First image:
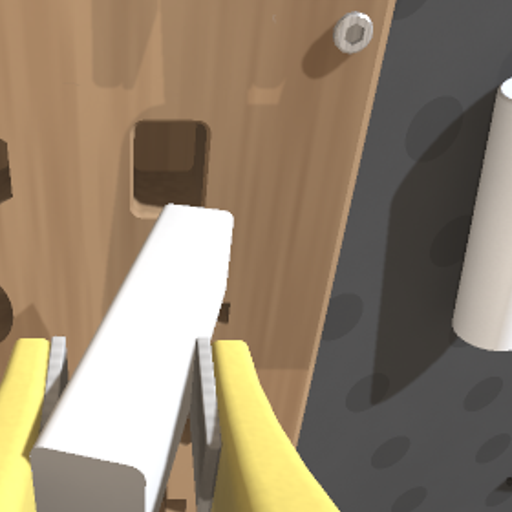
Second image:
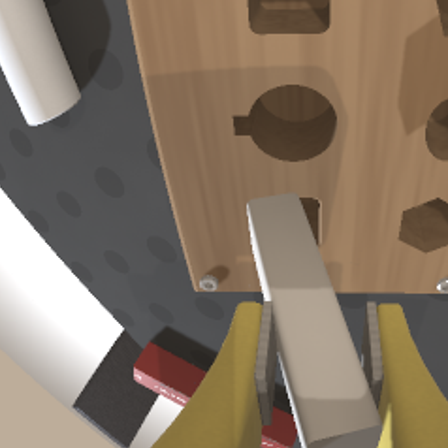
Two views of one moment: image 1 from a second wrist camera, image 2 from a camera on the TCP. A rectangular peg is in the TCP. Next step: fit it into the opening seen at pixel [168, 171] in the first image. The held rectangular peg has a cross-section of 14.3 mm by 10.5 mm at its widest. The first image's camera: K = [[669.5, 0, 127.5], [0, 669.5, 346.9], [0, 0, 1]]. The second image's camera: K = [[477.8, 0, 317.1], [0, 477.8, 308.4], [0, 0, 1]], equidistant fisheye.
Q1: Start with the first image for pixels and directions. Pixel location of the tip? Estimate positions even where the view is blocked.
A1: (194, 251)
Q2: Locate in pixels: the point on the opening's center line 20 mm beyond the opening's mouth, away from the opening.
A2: (175, 233)
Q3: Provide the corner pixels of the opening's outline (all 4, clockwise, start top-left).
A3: (134, 123), (207, 124), (200, 215), (133, 214)
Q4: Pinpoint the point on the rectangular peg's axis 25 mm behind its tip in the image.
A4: (155, 348)
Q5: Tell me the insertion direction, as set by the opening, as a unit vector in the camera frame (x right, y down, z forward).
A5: [0.01, -0.61, 0.79]
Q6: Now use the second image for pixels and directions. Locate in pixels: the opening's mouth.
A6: (296, 224)
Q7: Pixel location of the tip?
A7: (274, 223)
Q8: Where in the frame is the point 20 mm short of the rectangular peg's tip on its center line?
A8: (295, 294)
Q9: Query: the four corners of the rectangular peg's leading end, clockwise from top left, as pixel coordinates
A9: (246, 200), (298, 191), (300, 243), (252, 252)
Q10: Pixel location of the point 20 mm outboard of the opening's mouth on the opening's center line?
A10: (292, 288)
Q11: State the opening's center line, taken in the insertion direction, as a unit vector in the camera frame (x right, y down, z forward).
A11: [0.01, -0.78, 0.63]
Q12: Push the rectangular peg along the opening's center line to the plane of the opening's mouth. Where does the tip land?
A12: (277, 195)
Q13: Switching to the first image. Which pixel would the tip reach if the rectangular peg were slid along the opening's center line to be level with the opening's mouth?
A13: (190, 222)
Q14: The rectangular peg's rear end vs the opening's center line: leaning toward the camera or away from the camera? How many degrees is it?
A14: 3 deg toward
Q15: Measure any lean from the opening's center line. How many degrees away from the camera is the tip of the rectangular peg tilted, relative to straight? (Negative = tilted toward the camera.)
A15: 3°
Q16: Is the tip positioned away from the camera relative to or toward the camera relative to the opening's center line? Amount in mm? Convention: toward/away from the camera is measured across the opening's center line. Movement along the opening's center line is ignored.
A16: 9.0 mm away
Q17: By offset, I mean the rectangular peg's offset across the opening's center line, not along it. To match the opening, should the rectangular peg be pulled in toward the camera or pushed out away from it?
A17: Pulled in
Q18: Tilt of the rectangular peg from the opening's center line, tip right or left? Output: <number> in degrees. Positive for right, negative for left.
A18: 15
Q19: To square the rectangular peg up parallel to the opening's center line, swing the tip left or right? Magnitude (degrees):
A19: 15 deg left
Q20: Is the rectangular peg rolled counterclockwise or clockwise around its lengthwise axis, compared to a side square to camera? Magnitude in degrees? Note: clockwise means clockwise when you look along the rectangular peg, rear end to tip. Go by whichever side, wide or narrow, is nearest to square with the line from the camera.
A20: 16 deg counterclockwise
